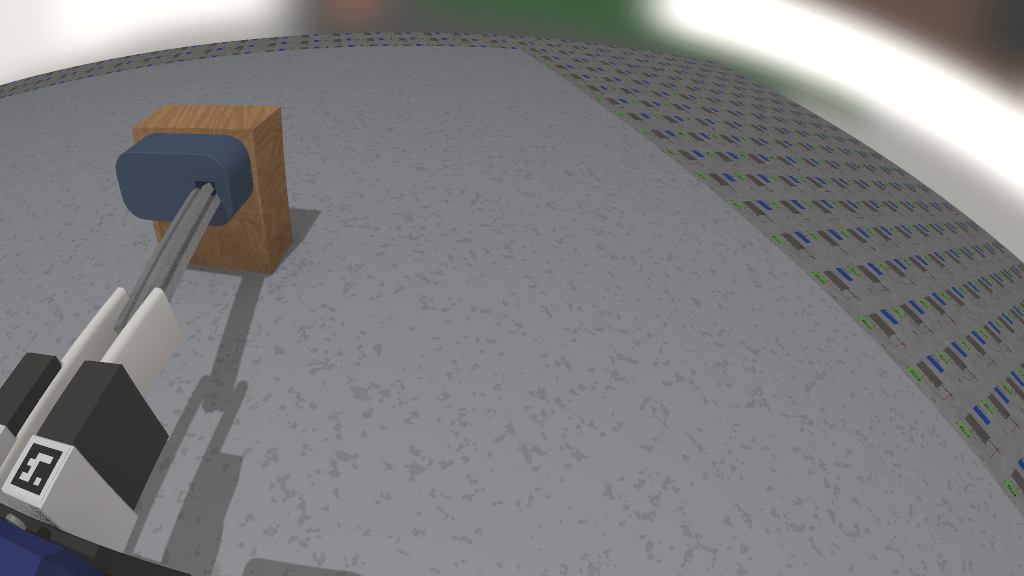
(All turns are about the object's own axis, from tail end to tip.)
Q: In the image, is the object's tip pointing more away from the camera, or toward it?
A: away

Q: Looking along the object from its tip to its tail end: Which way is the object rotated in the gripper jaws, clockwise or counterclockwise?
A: clockwise

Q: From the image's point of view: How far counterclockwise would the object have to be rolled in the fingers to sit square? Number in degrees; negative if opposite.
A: -13
